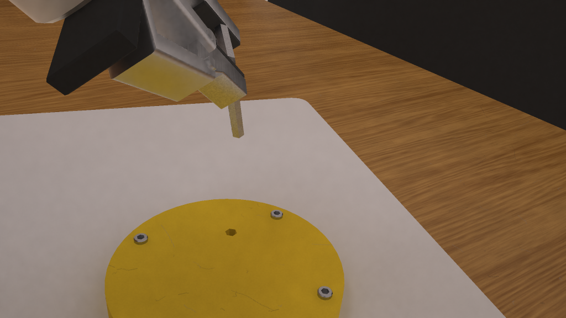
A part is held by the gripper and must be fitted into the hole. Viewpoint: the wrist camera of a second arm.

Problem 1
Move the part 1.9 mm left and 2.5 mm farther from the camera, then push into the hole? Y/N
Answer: No. That move goes the wrong way. Tilt the part's top 6° right and 24° farther from the camera, pivoting on its leading end. Turn it 8° counterclockwise, as seen from its top. Shift the part 1.9 mm left and 2.5 mm closer to the camera. Then slide it straight in.
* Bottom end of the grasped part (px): [238, 133]
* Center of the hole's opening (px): [231, 232]
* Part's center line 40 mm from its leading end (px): [228, 67]
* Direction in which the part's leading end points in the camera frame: [0.01, 0.59, 0.81]
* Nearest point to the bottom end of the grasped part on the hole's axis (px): [233, 136]
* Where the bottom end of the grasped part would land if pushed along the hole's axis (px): [235, 229]
